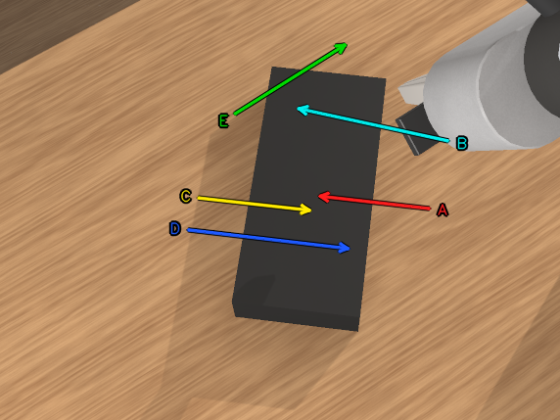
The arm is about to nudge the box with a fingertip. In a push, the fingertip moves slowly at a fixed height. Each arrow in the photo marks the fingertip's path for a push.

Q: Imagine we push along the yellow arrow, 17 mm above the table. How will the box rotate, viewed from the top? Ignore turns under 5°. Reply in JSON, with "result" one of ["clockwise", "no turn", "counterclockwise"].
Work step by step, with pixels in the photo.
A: The push goes from (198, 197) to (309, 210).
In the photo, it goes mostly right.
The center of mass is at (313, 193).
The push's line passes below the center of mass.
Pushing right, below the center of mass, turns it counterclockwise.
Answer: {"result": "counterclockwise"}
